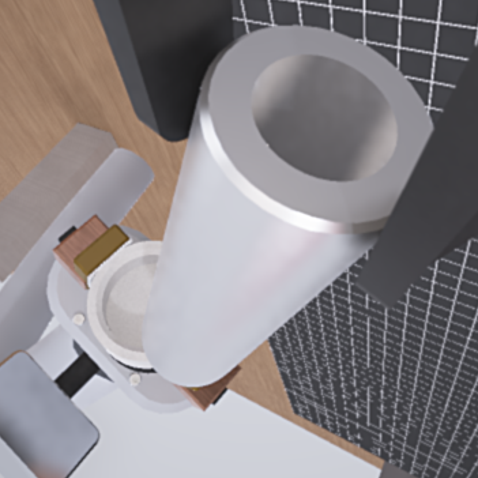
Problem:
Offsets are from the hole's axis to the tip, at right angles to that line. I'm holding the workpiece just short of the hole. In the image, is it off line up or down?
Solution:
down
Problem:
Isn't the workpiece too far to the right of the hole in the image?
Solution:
Yes
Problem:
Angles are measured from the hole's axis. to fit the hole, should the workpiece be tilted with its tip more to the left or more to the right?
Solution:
right
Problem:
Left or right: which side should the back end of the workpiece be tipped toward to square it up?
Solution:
Left
